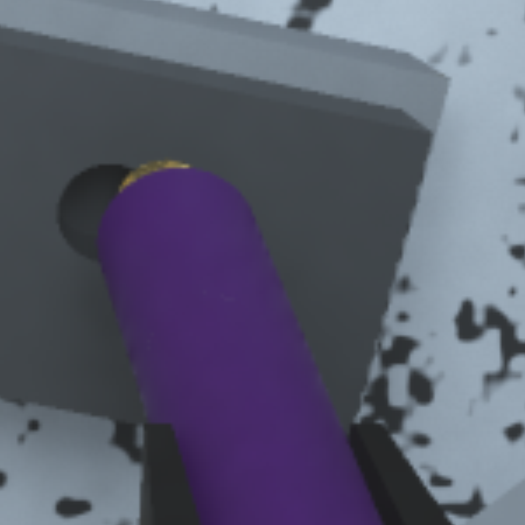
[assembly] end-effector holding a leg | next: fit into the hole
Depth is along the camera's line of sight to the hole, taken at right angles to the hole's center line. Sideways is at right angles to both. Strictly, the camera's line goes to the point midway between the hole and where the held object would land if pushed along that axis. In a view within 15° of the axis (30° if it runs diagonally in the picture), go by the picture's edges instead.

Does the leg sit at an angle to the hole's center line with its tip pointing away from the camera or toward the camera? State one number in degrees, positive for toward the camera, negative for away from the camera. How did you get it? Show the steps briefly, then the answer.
Tip at [163, 203]
50 mm back along its center line: [222, 367]
If it were straight, that would be at [224, 320]
The difference has a component of 44.3 px away from the camera
At about 7.47 px/mm, that's 44.3 / 7.47 = 5.9 mm
Its rear end leans asin(5.9 / 50) = 7° that way, so its tip points toward the camera
=> 7

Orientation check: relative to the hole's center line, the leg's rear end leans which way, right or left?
left

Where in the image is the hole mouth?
[108, 213]

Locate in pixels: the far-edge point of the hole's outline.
[129, 257]

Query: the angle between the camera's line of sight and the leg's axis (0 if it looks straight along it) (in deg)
26

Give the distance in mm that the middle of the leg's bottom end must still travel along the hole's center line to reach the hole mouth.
3.7 mm

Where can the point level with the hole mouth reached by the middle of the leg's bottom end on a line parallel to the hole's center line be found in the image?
[159, 196]
